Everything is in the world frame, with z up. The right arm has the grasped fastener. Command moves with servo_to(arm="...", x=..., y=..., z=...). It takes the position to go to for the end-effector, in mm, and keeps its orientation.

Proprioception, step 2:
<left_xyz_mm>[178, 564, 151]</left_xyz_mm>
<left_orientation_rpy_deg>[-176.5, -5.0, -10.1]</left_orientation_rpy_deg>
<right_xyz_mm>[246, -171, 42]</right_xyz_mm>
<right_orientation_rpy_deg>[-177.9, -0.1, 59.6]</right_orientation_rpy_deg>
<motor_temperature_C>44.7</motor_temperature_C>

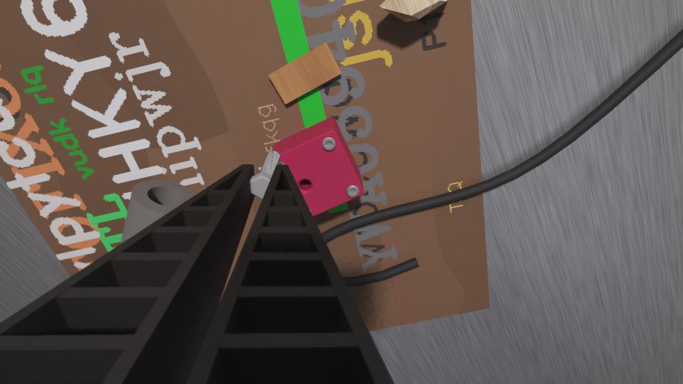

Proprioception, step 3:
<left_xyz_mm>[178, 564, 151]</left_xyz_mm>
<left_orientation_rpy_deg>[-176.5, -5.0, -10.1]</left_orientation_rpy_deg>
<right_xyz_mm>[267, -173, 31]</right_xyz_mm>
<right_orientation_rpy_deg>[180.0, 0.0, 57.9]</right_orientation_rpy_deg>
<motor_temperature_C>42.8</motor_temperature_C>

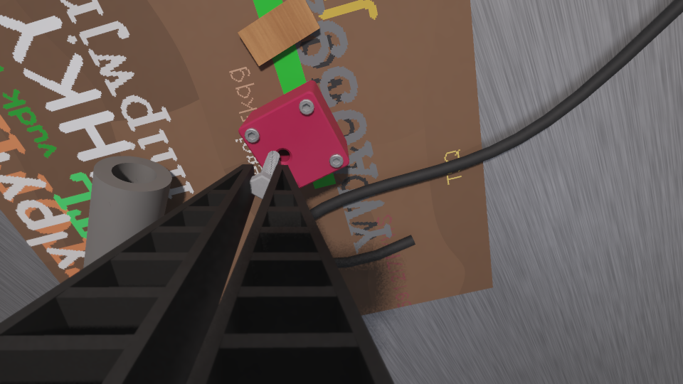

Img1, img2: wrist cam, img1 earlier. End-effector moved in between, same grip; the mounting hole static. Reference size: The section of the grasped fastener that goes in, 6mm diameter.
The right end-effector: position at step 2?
[246, -171, 42]

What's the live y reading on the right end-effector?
-173

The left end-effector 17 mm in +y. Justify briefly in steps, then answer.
Now at [178, 564, 151]
Move by [0, 17, 0]
x: 178 + 0 = 178
y: 564 + 17 = 581
z: 151 + 0 = 151
So: servo_to(arm="left", x=178, y=581, z=151)
